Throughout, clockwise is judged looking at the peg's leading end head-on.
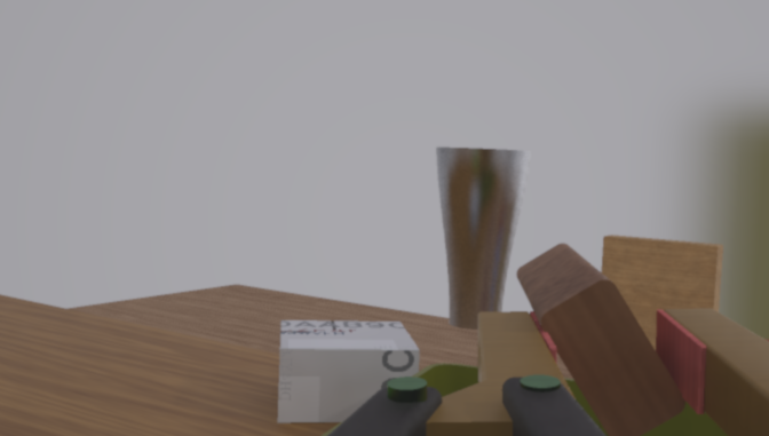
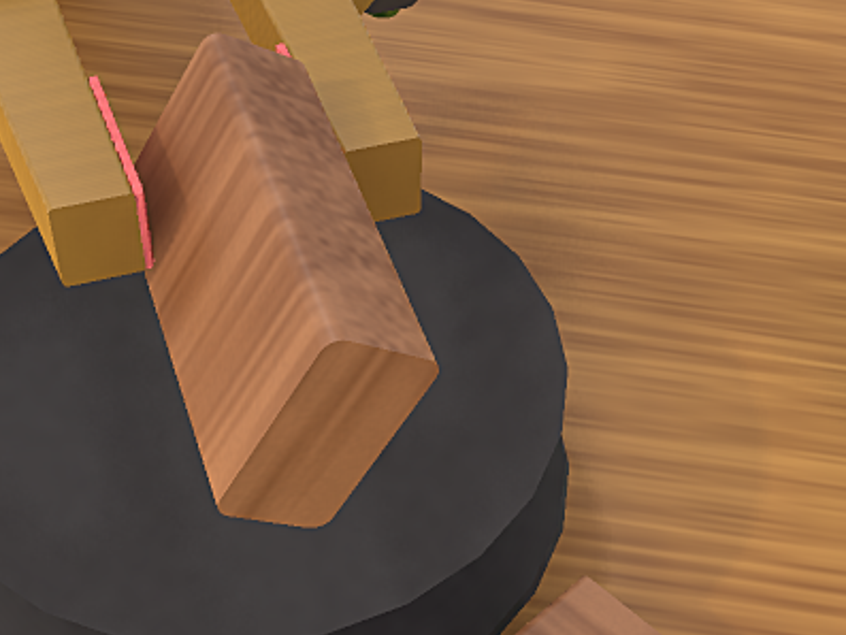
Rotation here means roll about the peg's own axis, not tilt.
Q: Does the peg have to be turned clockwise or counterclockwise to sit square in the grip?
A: Counterclockwise

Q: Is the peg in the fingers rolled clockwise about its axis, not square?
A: Yes
